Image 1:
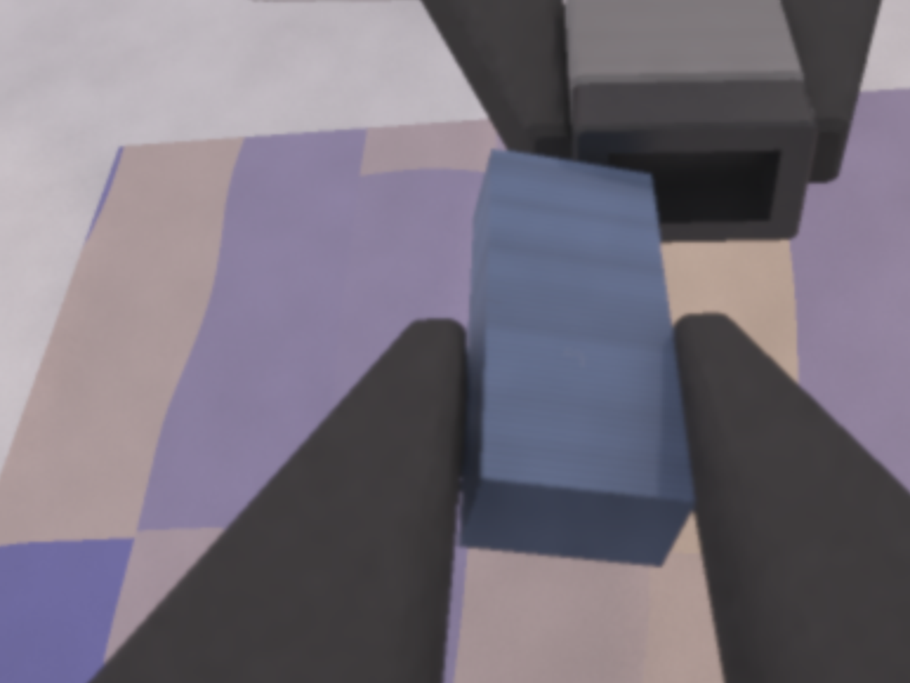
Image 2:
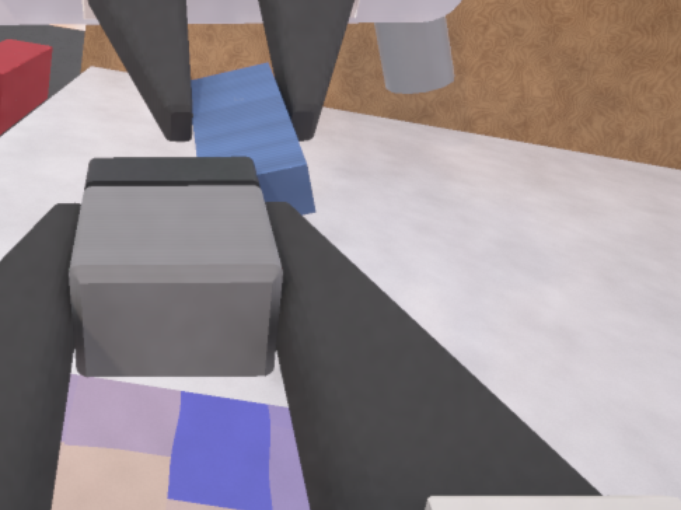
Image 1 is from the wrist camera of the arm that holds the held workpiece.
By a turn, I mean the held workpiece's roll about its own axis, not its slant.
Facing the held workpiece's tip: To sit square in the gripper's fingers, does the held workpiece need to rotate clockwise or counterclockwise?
clockwise
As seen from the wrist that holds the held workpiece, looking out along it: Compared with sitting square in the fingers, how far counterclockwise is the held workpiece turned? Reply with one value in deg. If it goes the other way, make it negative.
-14
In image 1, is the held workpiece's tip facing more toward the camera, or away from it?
away
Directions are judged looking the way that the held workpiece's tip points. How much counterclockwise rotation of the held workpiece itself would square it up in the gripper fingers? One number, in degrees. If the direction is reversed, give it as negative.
+14
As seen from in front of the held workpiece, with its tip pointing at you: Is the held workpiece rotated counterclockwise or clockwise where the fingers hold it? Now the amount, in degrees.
counterclockwise, 14 degrees
